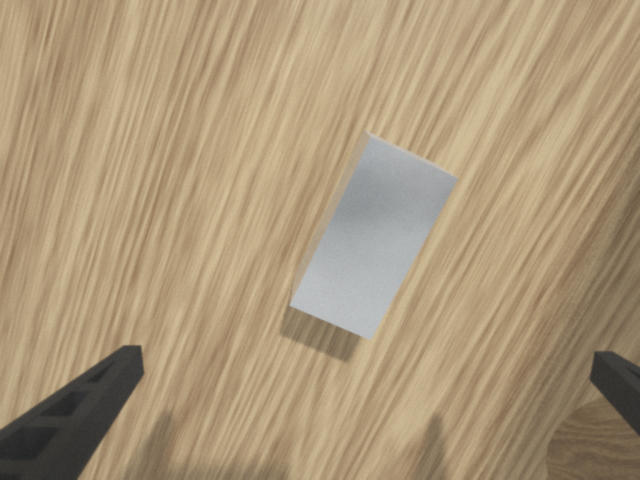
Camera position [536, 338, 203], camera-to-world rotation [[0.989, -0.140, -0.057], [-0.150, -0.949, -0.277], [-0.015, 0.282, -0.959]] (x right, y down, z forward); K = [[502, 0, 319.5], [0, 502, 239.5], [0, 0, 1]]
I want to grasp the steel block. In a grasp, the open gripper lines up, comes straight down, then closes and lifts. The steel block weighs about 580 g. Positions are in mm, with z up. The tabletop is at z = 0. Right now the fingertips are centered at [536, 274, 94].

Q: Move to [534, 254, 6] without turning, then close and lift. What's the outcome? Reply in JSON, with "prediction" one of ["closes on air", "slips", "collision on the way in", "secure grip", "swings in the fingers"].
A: {"prediction": "slips"}

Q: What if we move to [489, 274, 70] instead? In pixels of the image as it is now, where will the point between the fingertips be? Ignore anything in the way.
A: [202, 341]

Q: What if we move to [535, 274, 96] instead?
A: [359, 368]

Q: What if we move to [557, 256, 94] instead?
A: [456, 412]

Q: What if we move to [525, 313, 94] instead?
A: [292, 215]

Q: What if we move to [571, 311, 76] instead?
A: [476, 181]

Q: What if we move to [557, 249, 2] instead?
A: [405, 297]

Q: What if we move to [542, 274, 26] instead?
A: [366, 266]
